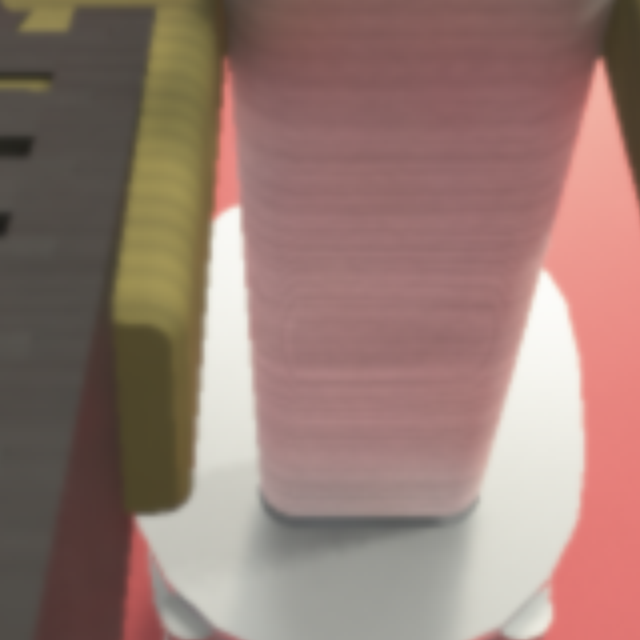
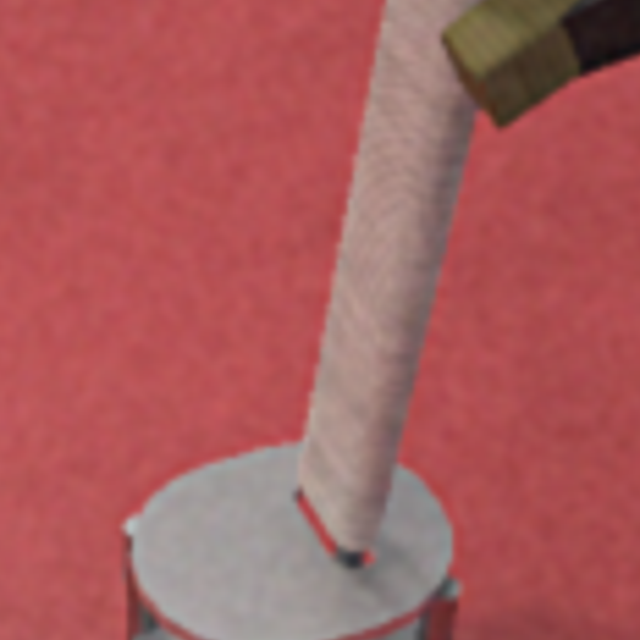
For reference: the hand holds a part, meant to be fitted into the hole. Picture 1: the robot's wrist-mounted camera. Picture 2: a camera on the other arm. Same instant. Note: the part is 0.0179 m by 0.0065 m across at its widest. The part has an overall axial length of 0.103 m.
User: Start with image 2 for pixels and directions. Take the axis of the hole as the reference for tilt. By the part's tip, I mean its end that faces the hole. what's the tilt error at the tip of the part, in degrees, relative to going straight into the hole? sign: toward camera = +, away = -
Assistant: +3°
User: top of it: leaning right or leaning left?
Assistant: right
